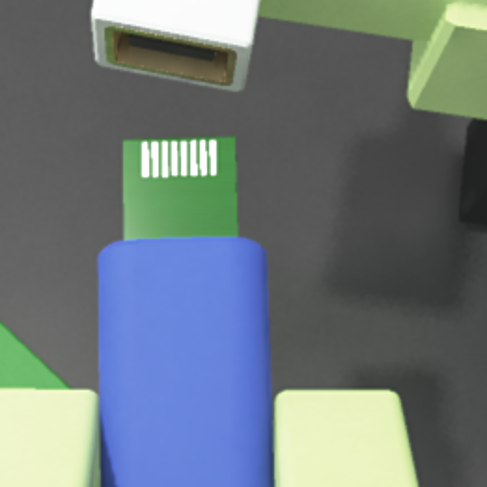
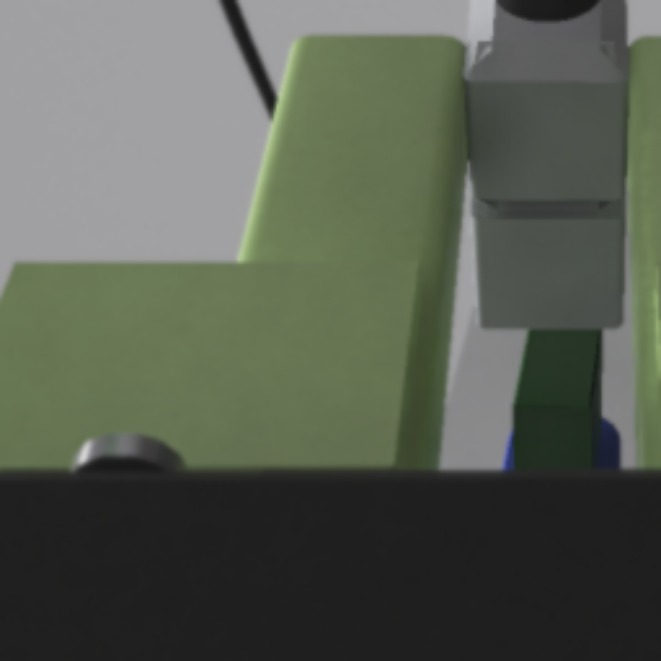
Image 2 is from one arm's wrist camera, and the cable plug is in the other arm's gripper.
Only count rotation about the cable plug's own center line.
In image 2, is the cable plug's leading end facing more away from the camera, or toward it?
toward

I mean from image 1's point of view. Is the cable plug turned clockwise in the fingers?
no

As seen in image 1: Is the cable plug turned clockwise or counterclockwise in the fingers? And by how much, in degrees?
counterclockwise, 1.9°
